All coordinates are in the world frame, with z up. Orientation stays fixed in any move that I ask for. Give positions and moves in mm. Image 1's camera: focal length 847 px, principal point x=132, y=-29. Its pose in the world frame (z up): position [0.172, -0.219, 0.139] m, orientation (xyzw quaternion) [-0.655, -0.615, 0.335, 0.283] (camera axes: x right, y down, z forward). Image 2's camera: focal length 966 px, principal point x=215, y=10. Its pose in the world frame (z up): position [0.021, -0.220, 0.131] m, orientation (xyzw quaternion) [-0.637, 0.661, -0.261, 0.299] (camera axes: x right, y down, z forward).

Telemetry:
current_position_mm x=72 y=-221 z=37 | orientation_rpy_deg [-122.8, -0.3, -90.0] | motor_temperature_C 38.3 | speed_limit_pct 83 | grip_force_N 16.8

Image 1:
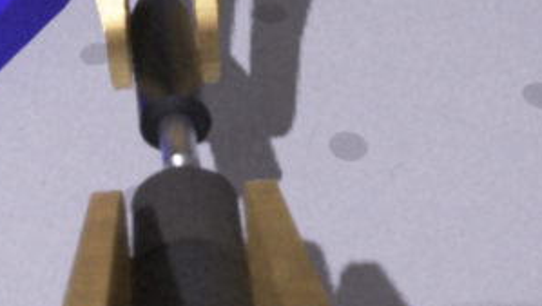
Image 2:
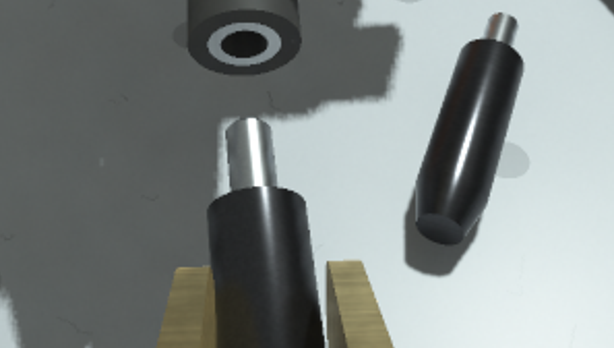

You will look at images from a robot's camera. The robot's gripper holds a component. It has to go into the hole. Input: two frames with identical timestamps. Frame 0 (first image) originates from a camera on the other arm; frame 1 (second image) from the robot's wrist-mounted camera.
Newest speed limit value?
83%
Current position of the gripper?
x=72 y=-221 z=37
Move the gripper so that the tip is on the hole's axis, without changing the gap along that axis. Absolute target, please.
x=71 y=-221 z=40
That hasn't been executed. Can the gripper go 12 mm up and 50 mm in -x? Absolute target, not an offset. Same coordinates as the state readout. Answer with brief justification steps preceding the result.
Now at x=72 y=-221 z=37
Move by x=-50 y=0 z=12
x: 72 - 50 = 22
y: -221 + 0 = -221
z: 37 + 12 = 49
Answer: x=22 y=-221 z=49
